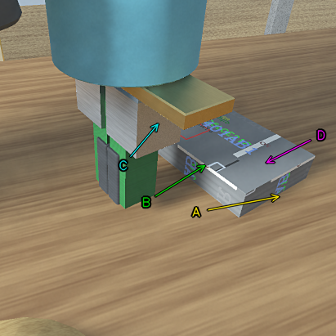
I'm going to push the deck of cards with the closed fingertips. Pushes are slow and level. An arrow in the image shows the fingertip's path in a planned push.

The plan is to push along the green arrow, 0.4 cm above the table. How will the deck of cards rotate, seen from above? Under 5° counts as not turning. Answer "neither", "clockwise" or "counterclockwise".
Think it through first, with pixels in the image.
The push goes from [155, 196] to [204, 165].
In the image, it goes mostly right.
The center of mass is at [223, 148]. Projected to the push's height, it's at [222, 154].
The push's line passes through the center of mass.
Pushing right, through the center of mass, slides it with almost no turn.
Answer: neither
